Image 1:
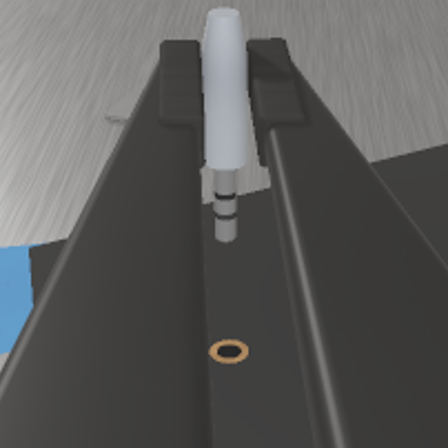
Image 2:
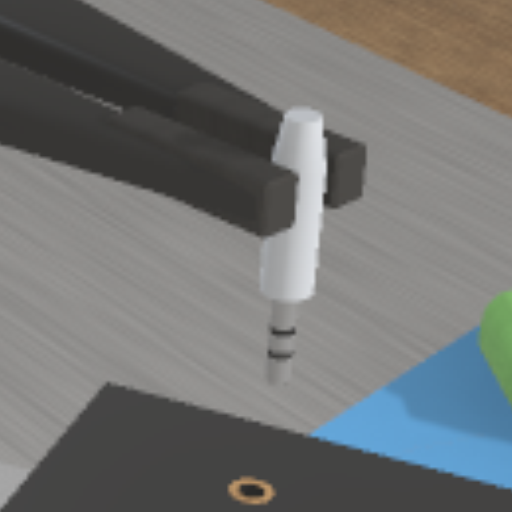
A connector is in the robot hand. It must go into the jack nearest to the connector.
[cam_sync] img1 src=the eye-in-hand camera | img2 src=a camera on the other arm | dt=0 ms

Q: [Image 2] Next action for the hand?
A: Swing the connector's tail end 2.5° right, pivoting on its leading end. Shift the connector 0.1 cm left and 0.1 cm to the far side. Then slide it straight in.

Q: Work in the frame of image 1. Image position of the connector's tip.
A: [225, 238]

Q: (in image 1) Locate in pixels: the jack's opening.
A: [229, 351]

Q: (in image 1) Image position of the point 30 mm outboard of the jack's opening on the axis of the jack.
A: [223, 181]

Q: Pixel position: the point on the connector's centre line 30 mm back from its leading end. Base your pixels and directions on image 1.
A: [224, 65]

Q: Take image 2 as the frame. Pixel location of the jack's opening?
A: [251, 491]

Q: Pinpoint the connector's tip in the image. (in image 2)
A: [277, 380]

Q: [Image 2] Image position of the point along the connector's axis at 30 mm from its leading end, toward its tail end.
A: [297, 178]

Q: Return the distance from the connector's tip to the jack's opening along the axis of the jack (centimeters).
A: 1.9 cm

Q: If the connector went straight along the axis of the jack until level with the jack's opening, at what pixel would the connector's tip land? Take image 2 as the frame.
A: [260, 496]

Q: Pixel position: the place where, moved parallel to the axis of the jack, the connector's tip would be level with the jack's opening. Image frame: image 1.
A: [229, 345]

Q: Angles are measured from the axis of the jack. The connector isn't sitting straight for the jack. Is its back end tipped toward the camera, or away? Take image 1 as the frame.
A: Toward
